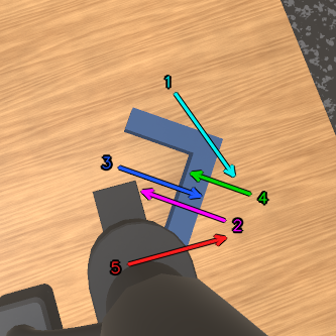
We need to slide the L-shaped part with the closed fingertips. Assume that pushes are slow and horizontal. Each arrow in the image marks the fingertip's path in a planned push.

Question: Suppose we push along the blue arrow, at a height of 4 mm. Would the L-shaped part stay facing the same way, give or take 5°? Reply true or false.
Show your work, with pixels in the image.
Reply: The push goes from (119, 167) to (199, 195).
In the image, it goes mostly right.
The center of mass is at (179, 169).
The push's line passes below the center of mass.
Pushing right, below the center of mass, turns it counterclockwise.
Answer: false
